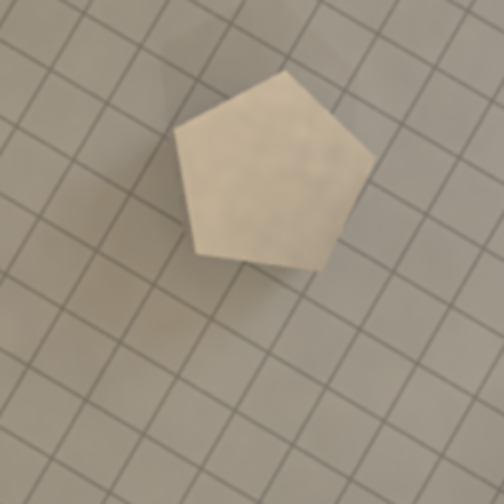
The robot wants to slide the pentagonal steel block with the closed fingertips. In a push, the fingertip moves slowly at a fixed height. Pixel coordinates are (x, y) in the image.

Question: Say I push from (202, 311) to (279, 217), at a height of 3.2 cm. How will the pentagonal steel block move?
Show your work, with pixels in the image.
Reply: In the image, it goes mostly up.
The center of mass is at (263, 178). Projected to the push's height, it's at (268, 176).
The push's line passes right of the center of mass.
Pushing up, right of the center of mass, turns it counterclockwise.
Answer: It slides, and turns counterclockwise by about 15° (seen from above).
